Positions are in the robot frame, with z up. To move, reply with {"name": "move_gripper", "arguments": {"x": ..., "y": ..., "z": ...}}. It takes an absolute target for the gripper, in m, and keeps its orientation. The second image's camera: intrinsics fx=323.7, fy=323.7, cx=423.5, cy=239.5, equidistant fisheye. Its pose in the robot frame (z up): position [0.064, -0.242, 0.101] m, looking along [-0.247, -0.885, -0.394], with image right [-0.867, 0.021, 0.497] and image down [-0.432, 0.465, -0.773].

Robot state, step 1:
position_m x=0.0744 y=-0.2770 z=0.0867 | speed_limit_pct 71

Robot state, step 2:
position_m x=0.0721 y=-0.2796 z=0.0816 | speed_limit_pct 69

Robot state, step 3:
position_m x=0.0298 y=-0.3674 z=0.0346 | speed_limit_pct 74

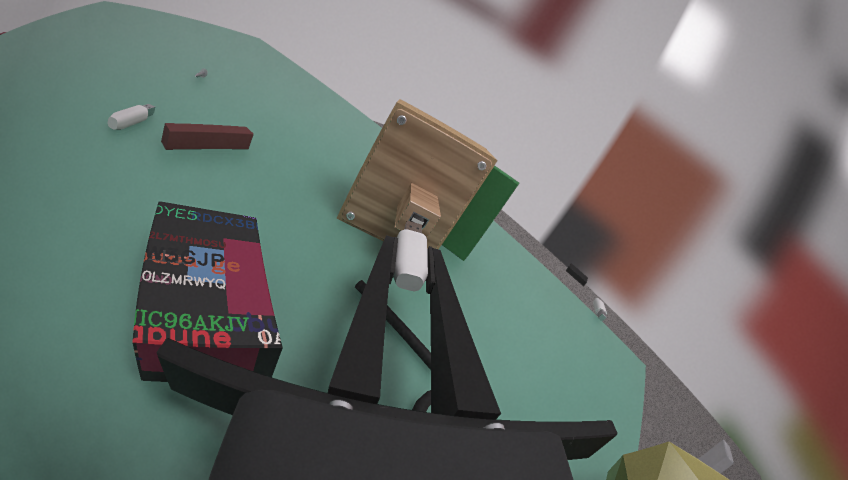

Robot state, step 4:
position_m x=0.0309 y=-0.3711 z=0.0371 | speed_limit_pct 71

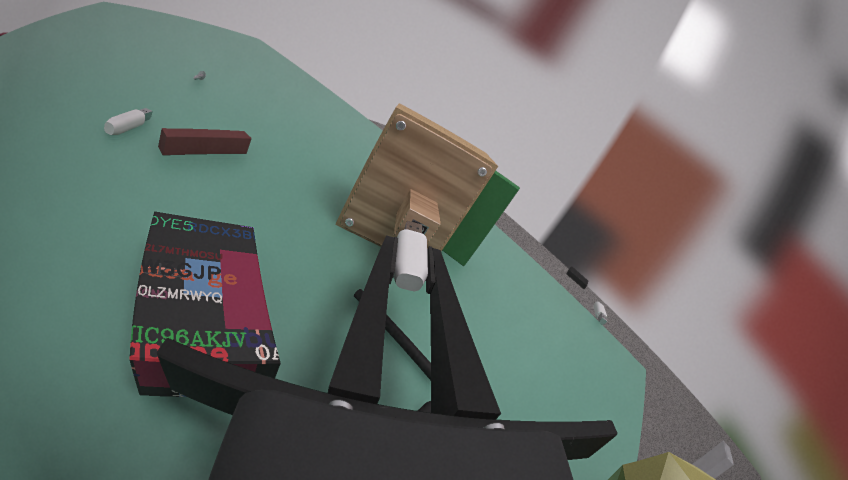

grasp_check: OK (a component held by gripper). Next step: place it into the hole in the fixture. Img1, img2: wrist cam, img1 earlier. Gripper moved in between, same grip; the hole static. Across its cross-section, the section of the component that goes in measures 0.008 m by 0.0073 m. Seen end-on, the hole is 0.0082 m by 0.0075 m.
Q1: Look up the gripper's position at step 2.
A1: x=0.0721 y=-0.2796 z=0.0816
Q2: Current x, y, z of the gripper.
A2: x=0.0309 y=-0.3711 z=0.0371
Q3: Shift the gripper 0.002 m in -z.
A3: {"name": "move_gripper", "arguments": {"x": 0.0309, "y": -0.3711, "z": 0.0351}}
